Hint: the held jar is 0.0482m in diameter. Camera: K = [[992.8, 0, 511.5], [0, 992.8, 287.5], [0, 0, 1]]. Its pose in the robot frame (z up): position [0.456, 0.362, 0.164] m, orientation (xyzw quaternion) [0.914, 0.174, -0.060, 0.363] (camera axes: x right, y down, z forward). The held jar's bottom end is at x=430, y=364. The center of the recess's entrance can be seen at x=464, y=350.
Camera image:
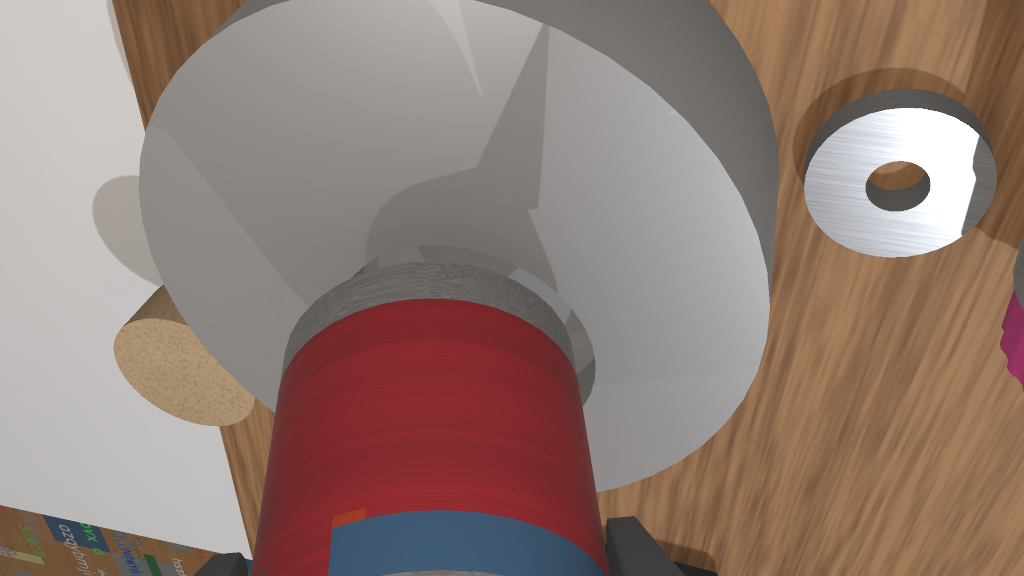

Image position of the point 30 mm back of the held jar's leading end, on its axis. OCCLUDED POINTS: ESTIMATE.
x=431, y=511
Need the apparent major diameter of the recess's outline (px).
267 px
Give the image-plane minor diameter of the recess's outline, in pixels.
180 px
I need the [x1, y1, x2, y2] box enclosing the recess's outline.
[338, 245, 594, 440]
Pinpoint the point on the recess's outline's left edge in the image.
x=340, y=300
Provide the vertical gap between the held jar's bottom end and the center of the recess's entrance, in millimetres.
15 mm
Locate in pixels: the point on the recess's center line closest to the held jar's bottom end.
x=441, y=408
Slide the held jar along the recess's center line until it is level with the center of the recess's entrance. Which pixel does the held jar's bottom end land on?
x=454, y=308
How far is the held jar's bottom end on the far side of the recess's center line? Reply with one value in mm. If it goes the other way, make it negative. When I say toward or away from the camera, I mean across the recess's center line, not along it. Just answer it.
-10
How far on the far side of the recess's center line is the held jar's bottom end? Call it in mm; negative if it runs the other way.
-10
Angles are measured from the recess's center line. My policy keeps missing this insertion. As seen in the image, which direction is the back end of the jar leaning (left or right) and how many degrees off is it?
Right, 16.5 degrees
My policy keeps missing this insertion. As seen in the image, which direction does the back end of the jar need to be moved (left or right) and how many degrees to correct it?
Left, 16.5 degrees
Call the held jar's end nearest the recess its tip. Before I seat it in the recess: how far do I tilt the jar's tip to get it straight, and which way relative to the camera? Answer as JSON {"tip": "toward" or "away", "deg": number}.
{"tip": "toward", "deg": 5.9}
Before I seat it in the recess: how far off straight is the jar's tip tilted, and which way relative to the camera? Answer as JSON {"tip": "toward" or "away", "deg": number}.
{"tip": "away", "deg": 5.9}
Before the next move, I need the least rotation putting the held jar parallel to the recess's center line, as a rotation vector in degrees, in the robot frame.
[5, -17, 0]
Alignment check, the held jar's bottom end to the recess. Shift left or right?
right
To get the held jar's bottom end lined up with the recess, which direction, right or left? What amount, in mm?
right, 5 mm
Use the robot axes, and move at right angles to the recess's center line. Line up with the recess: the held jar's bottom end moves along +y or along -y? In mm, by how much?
-y, 10 mm
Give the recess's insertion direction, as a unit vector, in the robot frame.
[0.00, 0.00, -1.00]
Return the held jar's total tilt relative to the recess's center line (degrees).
17.5 deg
